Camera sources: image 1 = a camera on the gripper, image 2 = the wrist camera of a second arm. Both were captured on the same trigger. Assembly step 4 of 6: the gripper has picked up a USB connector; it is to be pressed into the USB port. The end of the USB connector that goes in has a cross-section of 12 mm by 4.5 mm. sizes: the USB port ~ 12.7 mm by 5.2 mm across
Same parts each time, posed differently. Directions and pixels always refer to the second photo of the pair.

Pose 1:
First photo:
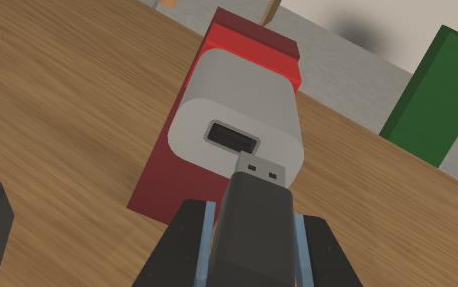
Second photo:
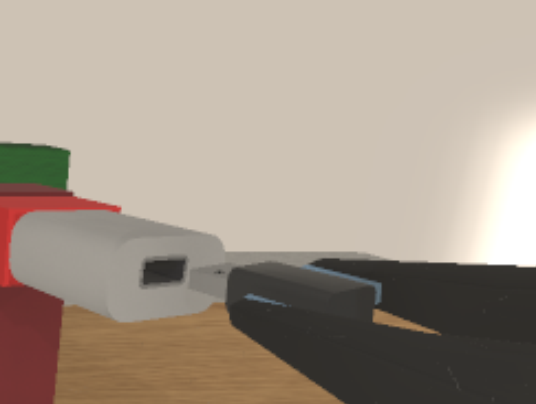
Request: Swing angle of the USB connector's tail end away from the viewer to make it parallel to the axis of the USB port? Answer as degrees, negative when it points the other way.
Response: 4

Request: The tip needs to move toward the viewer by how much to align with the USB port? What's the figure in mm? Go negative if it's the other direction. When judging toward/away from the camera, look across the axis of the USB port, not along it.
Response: 8.2

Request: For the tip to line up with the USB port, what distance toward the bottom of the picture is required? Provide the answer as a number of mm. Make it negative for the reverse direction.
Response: 2.0

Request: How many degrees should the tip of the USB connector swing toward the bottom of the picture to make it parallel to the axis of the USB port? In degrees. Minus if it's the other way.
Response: 0

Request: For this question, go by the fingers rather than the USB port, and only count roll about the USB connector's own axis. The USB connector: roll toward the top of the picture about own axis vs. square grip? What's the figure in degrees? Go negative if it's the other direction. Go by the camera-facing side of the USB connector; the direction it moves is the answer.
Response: 11

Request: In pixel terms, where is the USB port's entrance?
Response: x=163, y=271

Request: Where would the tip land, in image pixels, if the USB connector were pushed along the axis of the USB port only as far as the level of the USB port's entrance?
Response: x=189, y=270

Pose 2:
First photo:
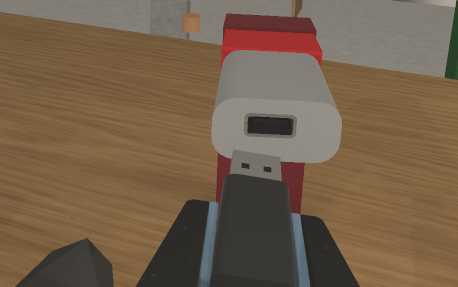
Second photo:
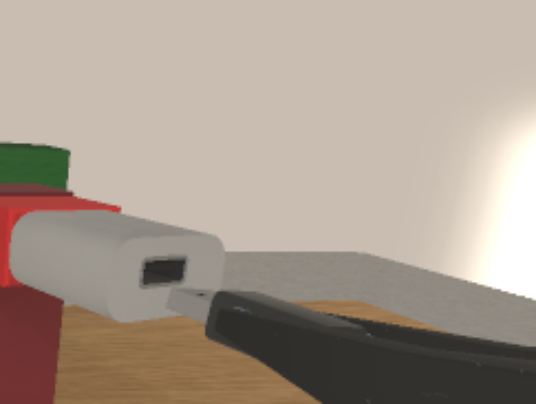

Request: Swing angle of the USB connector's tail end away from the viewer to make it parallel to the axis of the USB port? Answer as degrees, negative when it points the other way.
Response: 1

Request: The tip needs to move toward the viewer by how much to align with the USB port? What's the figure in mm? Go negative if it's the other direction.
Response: -3.1

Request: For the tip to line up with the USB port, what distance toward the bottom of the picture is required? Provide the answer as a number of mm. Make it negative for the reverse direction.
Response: -4.0

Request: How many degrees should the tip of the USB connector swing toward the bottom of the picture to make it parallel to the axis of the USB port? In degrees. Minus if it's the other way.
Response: 1

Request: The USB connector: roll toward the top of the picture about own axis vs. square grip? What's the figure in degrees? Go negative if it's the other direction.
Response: 0

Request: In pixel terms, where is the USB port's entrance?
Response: x=163, y=271

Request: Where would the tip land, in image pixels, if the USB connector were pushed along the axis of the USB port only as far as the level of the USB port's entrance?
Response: x=149, y=285

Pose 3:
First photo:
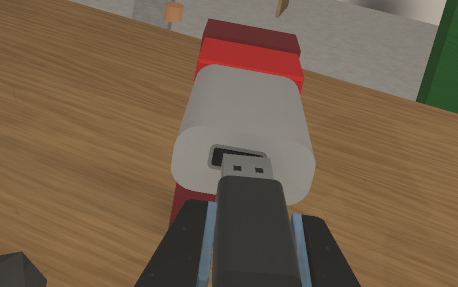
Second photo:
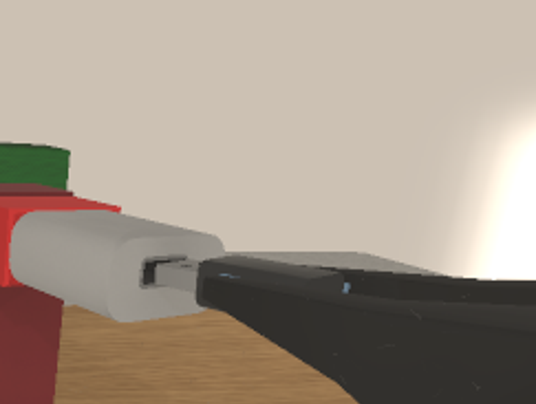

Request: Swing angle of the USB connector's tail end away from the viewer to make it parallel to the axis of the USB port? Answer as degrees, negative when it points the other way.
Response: -3

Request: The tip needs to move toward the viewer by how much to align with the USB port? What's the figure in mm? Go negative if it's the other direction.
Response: 2.1

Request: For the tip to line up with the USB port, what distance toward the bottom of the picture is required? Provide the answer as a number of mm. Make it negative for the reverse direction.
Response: 0.6

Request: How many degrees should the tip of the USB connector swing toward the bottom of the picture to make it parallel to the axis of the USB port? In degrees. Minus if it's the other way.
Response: -4

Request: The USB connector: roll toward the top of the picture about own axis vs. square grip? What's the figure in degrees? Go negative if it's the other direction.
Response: 0

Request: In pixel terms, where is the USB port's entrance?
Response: x=163, y=271

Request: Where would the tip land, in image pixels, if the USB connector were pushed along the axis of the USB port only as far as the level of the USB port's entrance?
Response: x=170, y=270

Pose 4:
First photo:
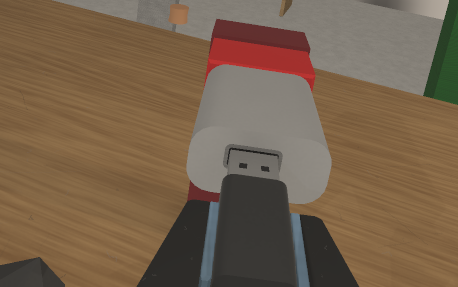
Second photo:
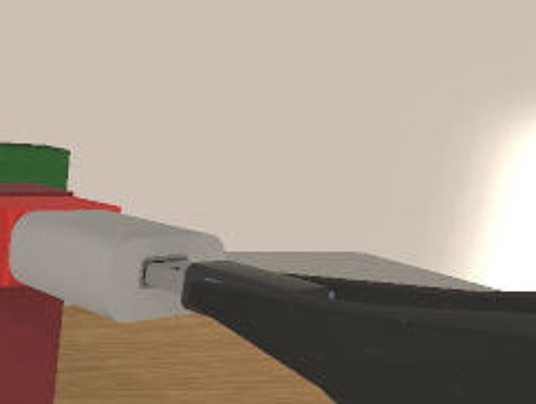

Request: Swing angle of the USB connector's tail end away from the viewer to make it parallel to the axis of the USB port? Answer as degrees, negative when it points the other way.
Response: 0

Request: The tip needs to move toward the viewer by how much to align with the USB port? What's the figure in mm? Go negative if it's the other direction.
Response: 0.0

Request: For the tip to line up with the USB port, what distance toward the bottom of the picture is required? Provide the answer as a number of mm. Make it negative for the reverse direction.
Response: 0.0

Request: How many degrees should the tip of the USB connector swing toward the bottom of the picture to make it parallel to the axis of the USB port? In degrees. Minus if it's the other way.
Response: 0

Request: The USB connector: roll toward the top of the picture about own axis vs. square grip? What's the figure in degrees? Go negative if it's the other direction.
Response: 0

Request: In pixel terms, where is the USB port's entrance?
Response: x=163, y=271

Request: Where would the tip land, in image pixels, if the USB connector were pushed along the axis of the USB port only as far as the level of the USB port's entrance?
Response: x=163, y=271

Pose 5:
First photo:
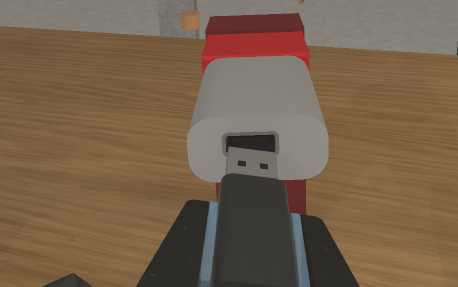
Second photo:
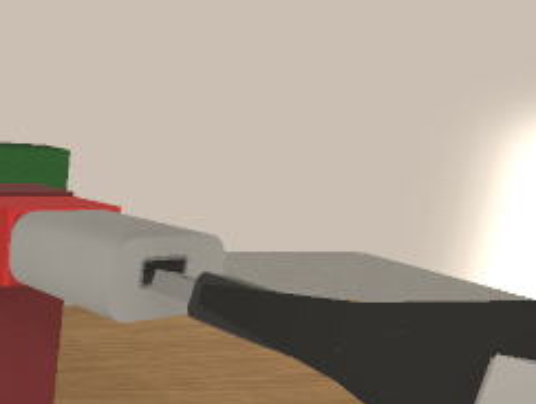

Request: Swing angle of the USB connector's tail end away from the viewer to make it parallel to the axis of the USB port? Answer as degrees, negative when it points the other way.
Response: -1

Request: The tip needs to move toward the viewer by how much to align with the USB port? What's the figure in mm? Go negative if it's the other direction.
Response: 0.5

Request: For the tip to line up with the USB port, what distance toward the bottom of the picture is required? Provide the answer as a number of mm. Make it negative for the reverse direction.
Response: -1.8

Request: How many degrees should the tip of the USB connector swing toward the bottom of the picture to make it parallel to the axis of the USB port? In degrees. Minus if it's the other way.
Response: 2

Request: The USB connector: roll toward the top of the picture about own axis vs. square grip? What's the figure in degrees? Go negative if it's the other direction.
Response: 0

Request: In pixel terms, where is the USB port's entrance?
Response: x=163, y=271

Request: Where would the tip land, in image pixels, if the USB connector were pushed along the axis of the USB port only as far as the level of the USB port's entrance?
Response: x=163, y=279

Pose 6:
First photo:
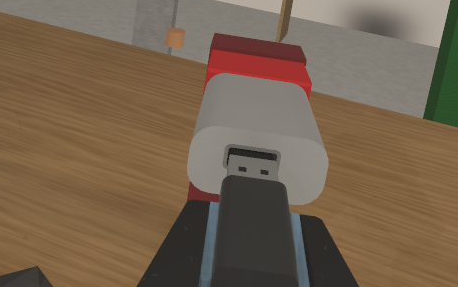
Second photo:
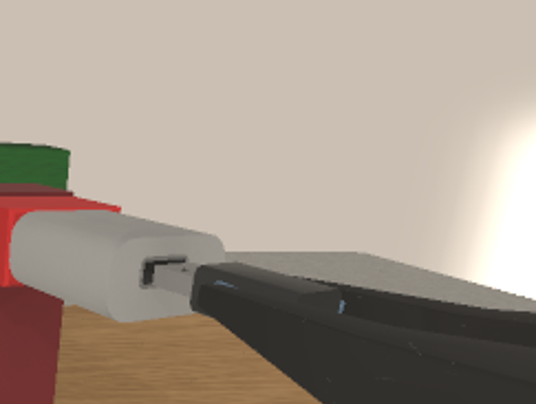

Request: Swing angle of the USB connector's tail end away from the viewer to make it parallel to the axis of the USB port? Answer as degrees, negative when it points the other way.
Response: 0

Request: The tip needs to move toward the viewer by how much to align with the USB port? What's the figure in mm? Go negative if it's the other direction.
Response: 0.0

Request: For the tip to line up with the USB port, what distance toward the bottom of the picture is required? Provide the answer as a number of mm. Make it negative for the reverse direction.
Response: 0.1

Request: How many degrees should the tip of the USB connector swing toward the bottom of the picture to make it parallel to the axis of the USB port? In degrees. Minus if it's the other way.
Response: 0

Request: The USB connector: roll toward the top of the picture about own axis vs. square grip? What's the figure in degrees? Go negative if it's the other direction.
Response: 0

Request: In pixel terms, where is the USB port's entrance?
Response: x=163, y=271

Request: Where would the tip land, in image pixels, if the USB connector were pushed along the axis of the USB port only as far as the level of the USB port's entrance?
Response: x=164, y=271
